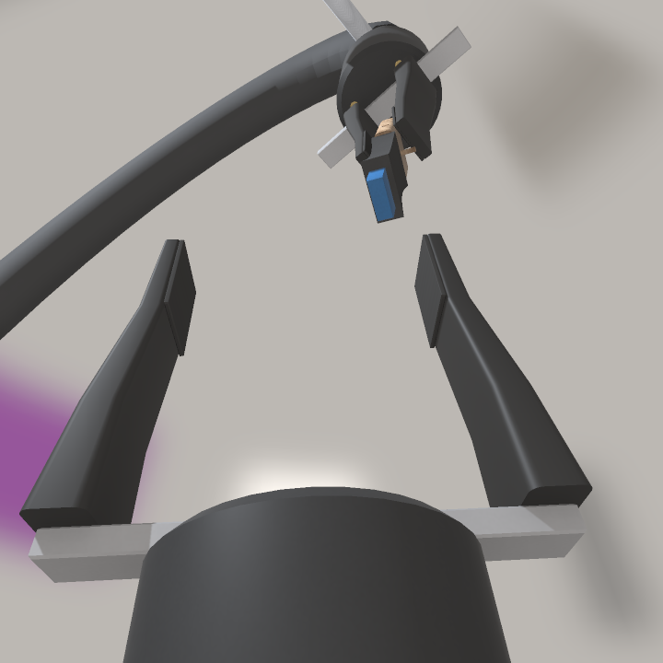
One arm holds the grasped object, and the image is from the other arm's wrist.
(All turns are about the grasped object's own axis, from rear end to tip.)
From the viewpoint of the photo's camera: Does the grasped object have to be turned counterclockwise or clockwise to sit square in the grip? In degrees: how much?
24° counterclockwise
